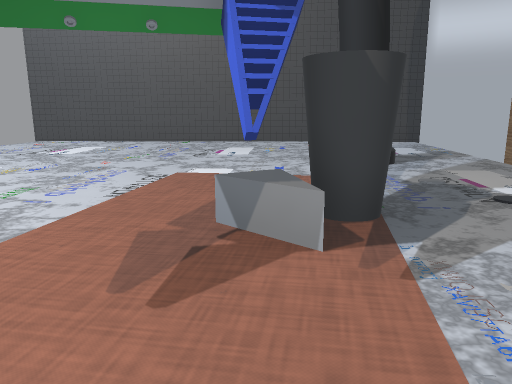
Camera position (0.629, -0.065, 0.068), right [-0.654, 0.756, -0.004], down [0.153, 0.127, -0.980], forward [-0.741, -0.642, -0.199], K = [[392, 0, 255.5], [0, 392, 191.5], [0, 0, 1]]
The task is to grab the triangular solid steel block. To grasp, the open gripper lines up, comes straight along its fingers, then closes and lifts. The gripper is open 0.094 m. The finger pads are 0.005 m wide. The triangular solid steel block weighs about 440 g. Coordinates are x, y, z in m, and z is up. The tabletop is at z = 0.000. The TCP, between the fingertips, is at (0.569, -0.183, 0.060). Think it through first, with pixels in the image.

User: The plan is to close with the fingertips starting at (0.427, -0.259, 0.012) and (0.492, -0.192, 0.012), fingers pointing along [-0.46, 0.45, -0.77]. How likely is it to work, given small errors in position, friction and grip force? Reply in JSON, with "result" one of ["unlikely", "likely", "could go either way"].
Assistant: Open fingertips: (236, 190) and (244, 228)
Their height above the table: 0.012 m
Way in: clear.
The fingers overlap it by 0.023 m from their tips.
They meet a corner or a slope.
That's too steep for friction to hold.
Answer: {"result": "unlikely"}
